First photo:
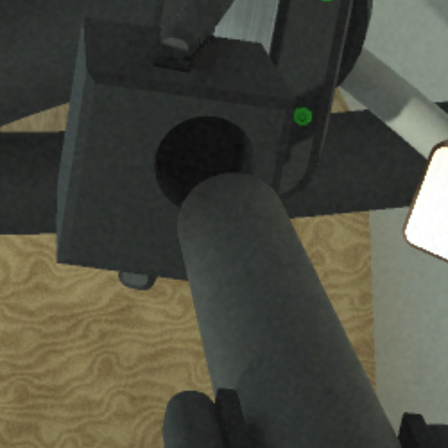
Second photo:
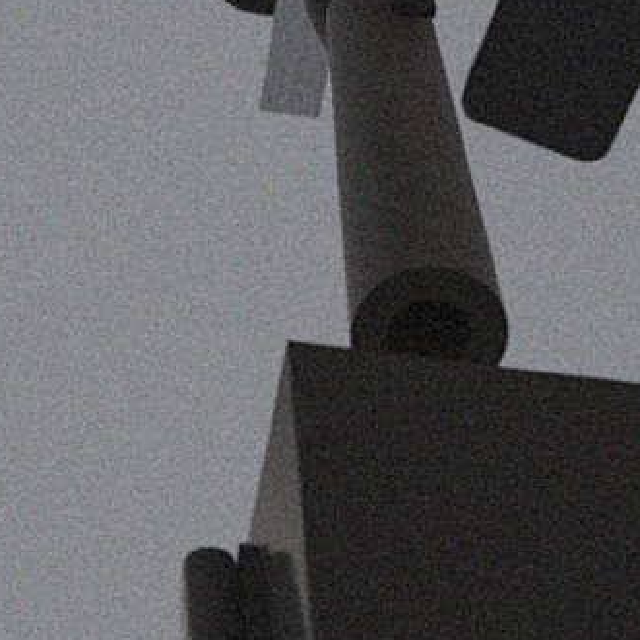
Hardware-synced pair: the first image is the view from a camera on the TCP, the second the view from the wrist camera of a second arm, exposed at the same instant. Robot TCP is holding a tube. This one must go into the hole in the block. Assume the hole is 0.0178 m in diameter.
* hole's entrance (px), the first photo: x=205, y=165
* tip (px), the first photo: x=232, y=225
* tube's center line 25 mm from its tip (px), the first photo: x=250, y=276
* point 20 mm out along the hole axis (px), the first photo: x=217, y=202
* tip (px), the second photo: x=429, y=336
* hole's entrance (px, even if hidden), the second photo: x=481, y=470
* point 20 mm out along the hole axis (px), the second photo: x=454, y=361
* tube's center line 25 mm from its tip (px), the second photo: x=412, y=232
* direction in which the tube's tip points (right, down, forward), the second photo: [-0.07, 0.49, -0.87]
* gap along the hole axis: 19.7 mm
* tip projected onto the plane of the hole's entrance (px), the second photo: x=453, y=442
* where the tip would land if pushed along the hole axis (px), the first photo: x=219, y=186
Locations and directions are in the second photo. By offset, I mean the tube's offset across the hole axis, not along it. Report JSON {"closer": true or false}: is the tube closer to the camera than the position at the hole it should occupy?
{"closer": true}
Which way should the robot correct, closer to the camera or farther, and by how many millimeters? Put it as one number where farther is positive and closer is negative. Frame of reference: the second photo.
+4.2 mm
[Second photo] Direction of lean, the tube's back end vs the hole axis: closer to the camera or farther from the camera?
farther
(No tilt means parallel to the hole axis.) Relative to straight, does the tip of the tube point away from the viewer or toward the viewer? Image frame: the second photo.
toward
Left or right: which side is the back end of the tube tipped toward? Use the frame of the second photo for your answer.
Right
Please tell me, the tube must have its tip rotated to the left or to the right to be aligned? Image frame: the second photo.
To the right.
